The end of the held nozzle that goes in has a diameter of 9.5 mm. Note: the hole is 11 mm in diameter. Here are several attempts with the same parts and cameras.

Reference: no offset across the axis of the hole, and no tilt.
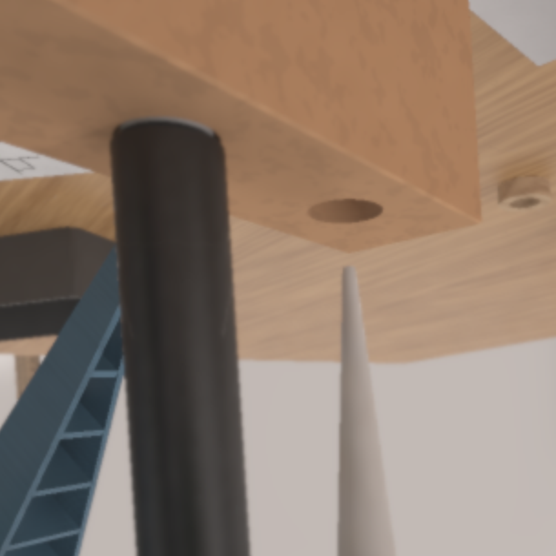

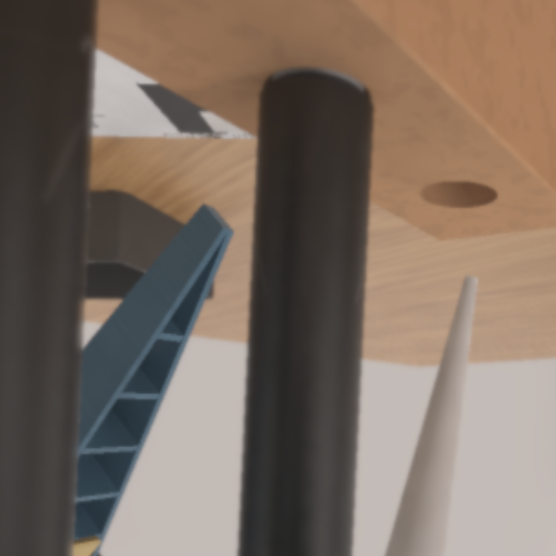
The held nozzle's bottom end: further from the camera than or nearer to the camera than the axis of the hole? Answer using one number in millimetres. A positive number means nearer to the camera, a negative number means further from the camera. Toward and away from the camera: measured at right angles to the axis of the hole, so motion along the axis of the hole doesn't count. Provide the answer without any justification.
-3.9
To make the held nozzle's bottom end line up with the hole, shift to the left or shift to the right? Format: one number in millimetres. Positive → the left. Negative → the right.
2.4

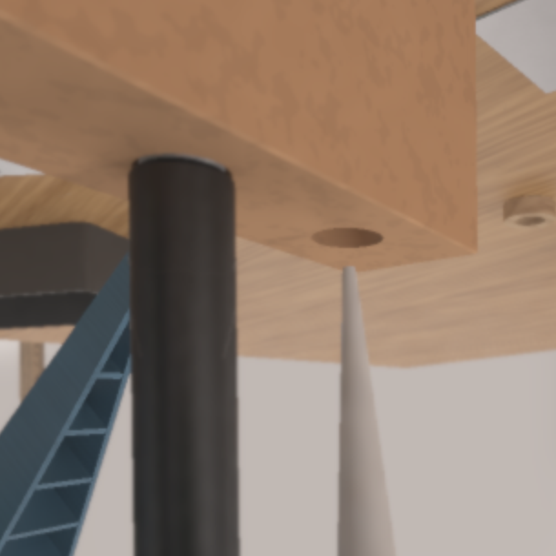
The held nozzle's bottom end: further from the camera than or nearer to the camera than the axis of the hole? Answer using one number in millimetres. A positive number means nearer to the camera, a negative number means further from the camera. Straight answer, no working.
5.5
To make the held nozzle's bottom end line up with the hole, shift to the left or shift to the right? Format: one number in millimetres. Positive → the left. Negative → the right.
0.2

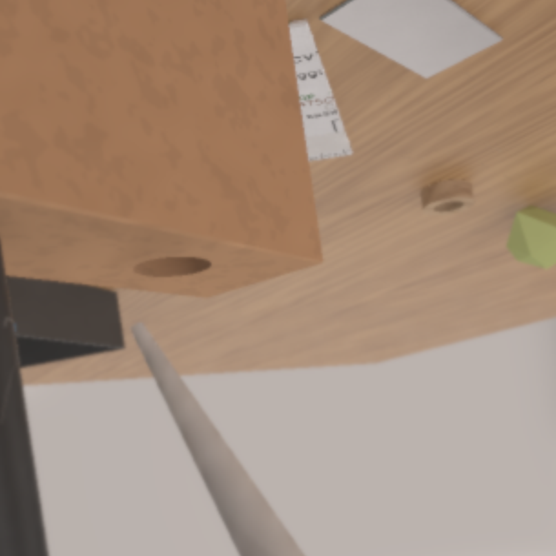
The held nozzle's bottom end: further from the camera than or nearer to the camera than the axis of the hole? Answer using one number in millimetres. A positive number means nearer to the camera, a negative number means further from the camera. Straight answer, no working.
2.0
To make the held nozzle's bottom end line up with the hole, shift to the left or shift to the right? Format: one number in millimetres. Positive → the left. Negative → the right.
-6.1

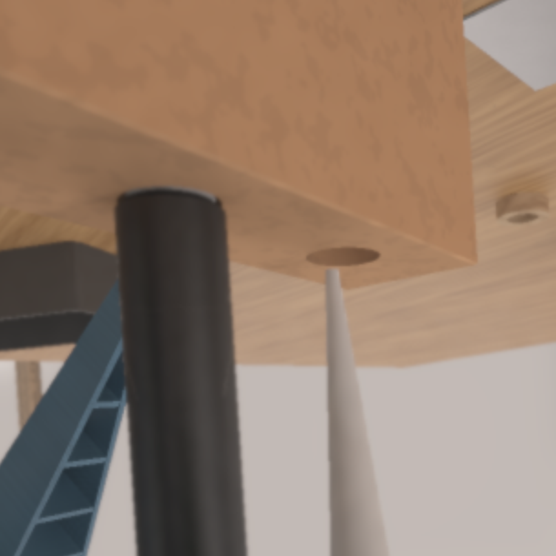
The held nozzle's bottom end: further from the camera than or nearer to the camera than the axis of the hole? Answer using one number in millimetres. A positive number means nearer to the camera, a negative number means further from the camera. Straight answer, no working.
1.4
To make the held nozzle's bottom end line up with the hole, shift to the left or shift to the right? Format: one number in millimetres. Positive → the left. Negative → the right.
-1.9
